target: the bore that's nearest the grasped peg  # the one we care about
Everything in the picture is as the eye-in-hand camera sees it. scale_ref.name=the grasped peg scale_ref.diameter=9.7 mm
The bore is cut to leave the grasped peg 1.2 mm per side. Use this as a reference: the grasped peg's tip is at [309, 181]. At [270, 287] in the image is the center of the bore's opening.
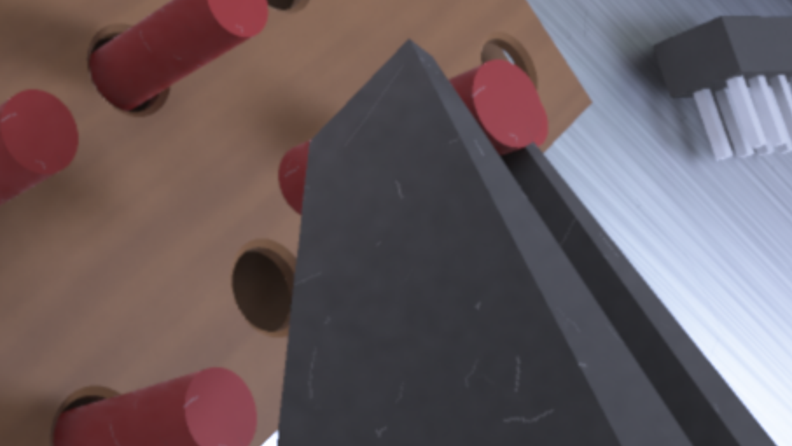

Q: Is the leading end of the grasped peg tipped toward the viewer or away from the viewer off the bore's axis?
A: Away
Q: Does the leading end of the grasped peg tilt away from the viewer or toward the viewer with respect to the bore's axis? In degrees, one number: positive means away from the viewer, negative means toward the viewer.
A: 5
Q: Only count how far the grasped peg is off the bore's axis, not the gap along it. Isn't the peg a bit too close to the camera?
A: Yes
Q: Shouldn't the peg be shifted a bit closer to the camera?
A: No
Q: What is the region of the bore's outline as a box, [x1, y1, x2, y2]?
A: [236, 245, 303, 330]
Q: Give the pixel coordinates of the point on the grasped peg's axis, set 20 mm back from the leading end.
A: [410, 141]
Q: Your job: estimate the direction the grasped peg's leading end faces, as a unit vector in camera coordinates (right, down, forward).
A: [-0.49, 0.32, 0.81]
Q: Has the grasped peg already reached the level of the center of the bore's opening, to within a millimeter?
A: No
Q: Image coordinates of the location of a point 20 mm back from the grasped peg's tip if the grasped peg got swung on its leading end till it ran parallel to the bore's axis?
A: [419, 133]
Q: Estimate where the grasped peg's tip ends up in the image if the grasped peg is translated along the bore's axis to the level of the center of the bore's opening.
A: [213, 224]
